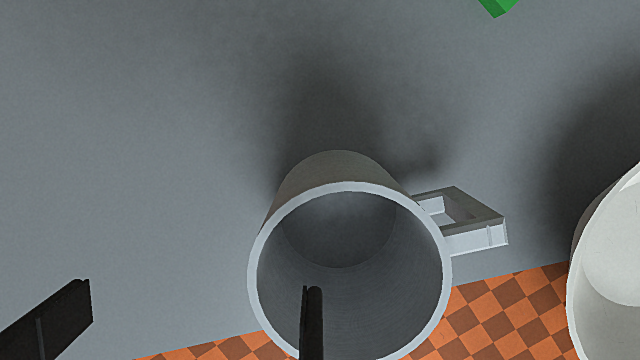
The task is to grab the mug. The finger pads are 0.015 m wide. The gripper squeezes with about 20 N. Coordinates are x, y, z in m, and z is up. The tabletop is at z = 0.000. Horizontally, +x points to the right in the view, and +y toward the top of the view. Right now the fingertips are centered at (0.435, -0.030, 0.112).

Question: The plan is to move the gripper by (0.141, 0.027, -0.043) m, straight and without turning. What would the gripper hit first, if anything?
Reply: The mug
